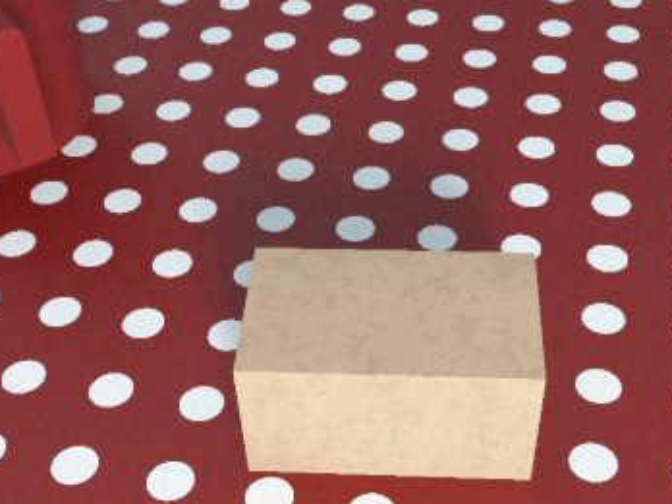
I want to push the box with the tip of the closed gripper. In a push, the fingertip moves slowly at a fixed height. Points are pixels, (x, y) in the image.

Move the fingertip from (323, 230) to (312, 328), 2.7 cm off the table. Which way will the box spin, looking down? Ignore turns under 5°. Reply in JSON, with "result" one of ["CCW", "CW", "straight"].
{"result": "CCW"}
